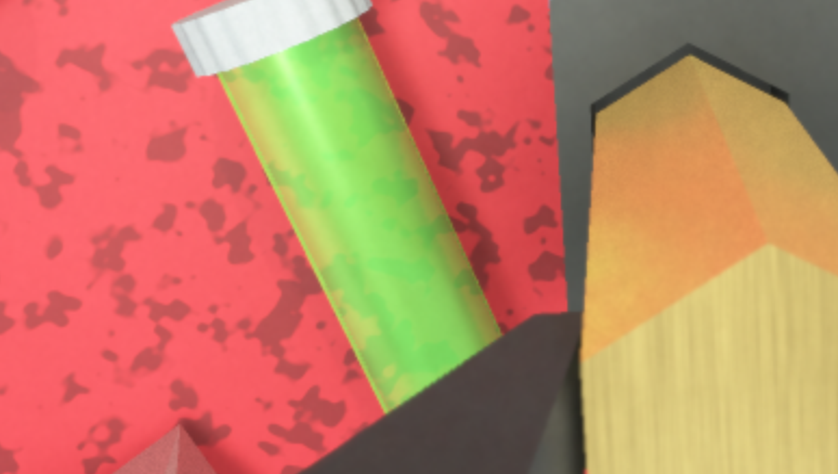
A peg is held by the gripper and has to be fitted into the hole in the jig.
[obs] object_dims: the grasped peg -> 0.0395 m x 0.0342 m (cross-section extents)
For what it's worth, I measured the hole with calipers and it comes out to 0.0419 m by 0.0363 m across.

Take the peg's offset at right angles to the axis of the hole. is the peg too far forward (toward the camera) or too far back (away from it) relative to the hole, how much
too far back, 0.8 mm

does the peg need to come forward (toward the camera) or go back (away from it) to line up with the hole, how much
forward, 0.8 mm

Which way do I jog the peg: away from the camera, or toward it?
toward
